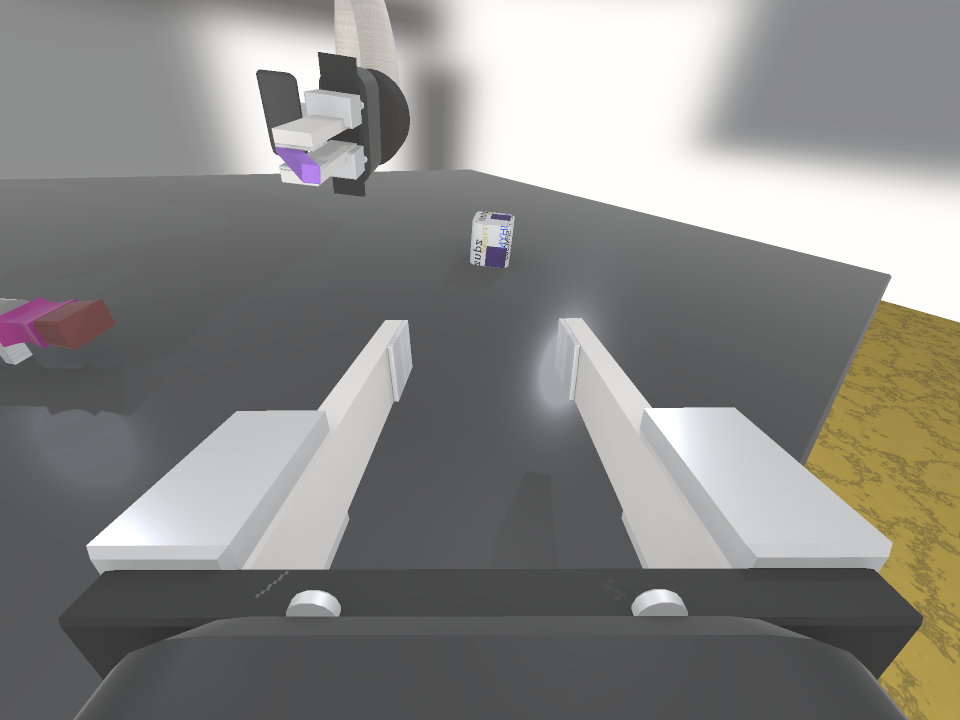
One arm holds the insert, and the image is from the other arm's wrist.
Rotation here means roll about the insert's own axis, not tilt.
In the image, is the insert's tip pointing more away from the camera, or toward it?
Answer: Toward

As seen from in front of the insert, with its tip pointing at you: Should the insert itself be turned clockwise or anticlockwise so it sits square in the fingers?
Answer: Anticlockwise

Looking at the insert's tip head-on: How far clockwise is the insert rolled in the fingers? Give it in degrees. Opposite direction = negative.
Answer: 7

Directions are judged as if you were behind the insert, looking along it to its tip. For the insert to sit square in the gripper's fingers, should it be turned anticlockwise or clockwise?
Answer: Clockwise
